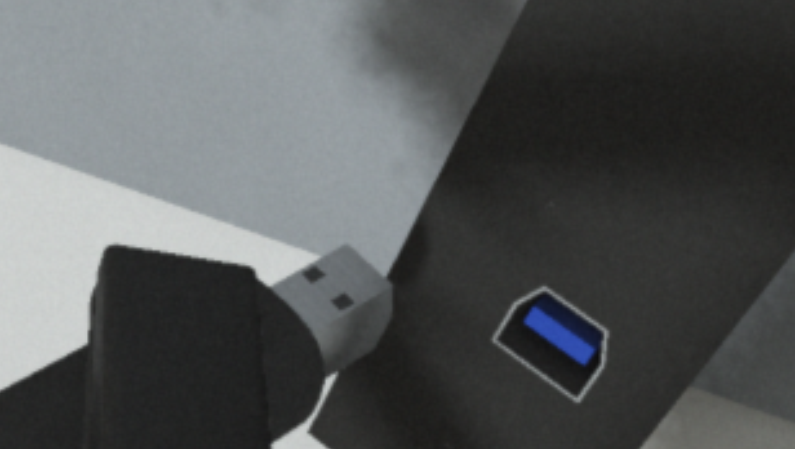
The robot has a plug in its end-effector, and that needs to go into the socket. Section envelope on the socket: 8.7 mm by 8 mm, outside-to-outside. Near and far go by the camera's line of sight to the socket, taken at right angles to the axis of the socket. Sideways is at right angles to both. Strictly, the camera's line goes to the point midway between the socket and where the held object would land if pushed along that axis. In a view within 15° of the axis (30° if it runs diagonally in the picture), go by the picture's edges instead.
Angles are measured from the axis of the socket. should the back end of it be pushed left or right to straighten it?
right

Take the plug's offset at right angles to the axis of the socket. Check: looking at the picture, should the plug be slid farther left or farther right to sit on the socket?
Farther right
